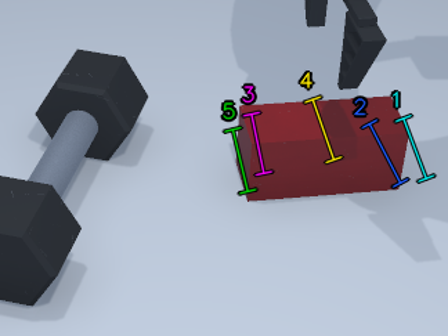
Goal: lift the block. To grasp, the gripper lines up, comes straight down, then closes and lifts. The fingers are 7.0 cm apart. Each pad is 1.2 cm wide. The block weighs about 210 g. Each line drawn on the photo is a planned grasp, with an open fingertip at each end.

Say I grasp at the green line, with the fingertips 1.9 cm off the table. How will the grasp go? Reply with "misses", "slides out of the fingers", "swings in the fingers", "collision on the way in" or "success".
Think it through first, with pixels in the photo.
Open fingertips: (232, 129) and (247, 191)
Way in: clear.
The fingers overlap it by 3.1 cm from their tips.
Width at the pads: 4.3 cm
Once gripped, the pads press on it head-on.
Weight: about 210 g
Center of mass: (320, 148), 5.4 cm horizontally from the middle of where it's gripped
The pads can hold that.
Answer: success
